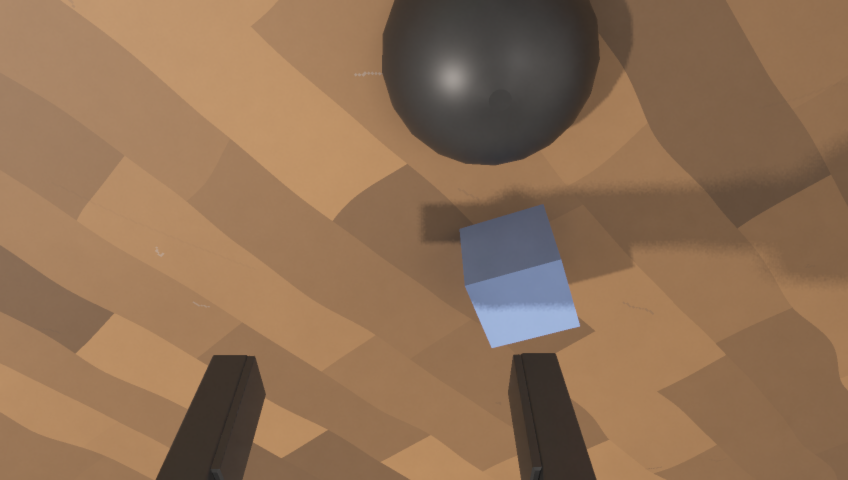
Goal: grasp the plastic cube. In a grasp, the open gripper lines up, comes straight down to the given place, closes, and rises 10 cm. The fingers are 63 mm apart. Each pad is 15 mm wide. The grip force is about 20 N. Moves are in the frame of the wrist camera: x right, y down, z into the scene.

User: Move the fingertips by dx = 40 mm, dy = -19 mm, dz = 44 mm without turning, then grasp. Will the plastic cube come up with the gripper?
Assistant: Yes

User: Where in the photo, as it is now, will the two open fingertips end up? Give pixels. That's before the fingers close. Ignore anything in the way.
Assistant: [419, 285] and [607, 284]

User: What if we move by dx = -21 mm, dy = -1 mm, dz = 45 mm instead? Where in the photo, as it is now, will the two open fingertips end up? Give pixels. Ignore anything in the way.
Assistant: [238, 337] and [427, 336]

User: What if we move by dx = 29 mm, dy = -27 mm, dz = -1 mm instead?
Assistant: [376, 267] and [626, 266]

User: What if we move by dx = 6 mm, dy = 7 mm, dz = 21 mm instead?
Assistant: [303, 380] and [519, 379]

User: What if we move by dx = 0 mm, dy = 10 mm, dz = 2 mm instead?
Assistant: [263, 411] and [508, 410]
